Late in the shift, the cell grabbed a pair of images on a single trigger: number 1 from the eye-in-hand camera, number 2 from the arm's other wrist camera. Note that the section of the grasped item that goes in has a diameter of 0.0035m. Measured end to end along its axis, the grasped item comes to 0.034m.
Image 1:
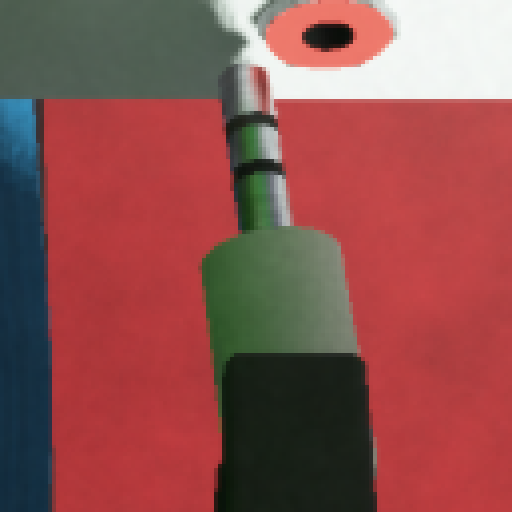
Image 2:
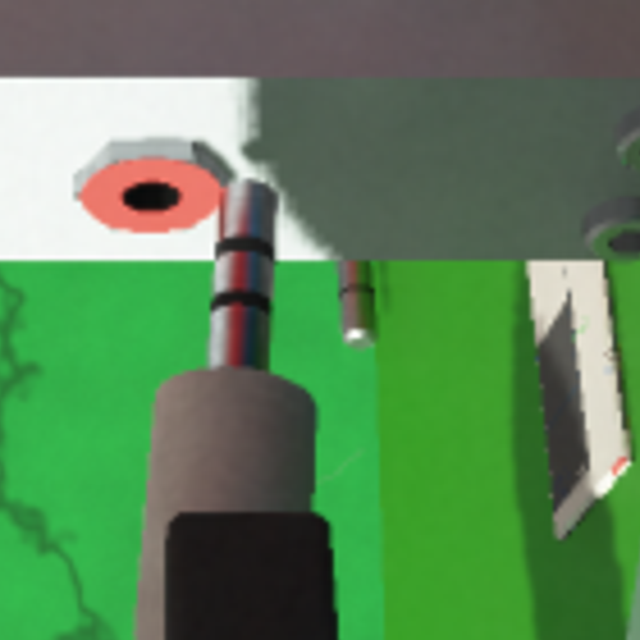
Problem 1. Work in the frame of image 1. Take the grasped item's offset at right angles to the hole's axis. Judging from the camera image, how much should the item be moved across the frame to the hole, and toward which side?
5.9 mm toward the right
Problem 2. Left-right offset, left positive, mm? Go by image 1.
5.9 mm
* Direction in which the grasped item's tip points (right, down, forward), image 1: [-0.10, -0.79, 0.61]
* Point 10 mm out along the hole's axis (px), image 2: (154, 345)
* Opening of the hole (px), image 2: (151, 196)
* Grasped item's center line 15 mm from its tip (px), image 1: (273, 274)
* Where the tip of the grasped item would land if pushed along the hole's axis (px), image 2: (248, 172)
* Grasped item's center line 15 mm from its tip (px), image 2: (234, 421)
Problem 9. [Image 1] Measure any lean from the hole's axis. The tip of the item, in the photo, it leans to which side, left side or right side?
left
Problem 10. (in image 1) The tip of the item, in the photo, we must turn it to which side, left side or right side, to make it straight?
right
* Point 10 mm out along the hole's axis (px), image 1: (337, 166)
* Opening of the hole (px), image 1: (328, 35)
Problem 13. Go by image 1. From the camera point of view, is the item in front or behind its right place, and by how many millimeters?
Behind, 2.2 mm
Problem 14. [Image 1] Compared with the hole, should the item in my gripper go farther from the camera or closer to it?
It should go closer to the camera.
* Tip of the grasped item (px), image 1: (242, 71)
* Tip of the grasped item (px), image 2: (249, 190)
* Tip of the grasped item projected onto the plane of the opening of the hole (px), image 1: (242, 56)
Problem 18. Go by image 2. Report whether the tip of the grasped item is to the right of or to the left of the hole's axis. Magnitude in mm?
5.9 mm right
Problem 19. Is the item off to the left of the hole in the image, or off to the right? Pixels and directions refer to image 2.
It's off to the right.
